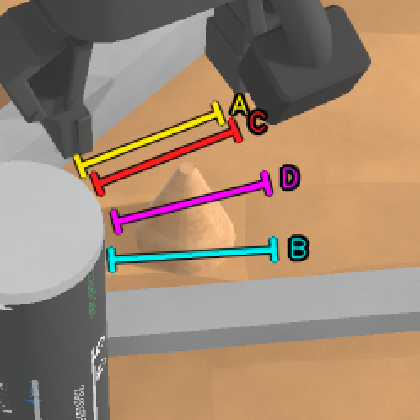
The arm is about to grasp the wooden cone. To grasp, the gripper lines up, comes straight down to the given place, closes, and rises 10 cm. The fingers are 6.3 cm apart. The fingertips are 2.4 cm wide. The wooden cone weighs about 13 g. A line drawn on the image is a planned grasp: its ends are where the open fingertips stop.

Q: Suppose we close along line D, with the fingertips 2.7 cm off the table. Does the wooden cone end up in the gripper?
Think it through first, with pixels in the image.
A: Open fingertips: [116, 221] and [266, 183]
Way in: clear.
The fingers overlap it by 1.5 cm from their tips.
Width at the pads: 1.7 cm
Once gripped, the pads press on it about 25° from head-on.
Weight: about 13 g
Center of mass: [185, 216], 0.1 cm horizontally from the middle of where it's gripped
The pads can hold that.
Answer: Yes.
